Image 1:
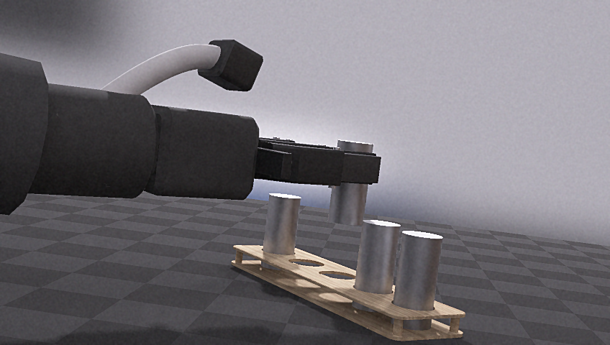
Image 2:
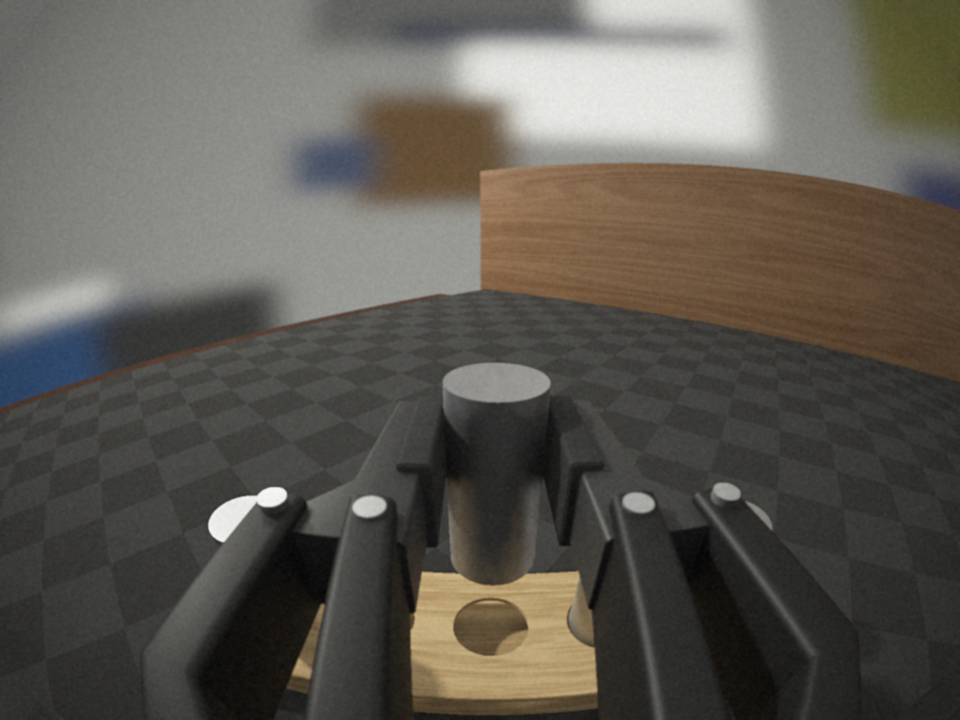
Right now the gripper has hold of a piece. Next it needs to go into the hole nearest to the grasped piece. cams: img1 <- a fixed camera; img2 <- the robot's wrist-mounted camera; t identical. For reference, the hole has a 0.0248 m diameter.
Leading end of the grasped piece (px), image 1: (345, 222)
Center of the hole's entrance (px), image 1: (337, 275)
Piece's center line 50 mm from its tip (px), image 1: (355, 144)
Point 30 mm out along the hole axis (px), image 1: (343, 229)
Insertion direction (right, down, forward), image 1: [-0.12, 0.99, 0.07]
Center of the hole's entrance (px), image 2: (490, 625)
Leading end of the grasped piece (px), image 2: (492, 555)
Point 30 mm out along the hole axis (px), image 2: (492, 567)
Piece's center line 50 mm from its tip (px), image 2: (496, 387)
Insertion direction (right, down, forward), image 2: [0.00, 0.95, 0.32]
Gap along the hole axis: 34 mm
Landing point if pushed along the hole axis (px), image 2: (490, 623)
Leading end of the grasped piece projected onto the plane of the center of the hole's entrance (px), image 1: (338, 275)

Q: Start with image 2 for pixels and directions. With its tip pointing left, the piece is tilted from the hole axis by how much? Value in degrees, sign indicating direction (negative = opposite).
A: 0

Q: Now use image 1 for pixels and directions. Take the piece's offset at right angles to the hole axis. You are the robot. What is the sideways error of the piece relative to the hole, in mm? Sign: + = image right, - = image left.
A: +1 mm

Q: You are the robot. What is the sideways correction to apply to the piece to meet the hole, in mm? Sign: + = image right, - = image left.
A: -1 mm
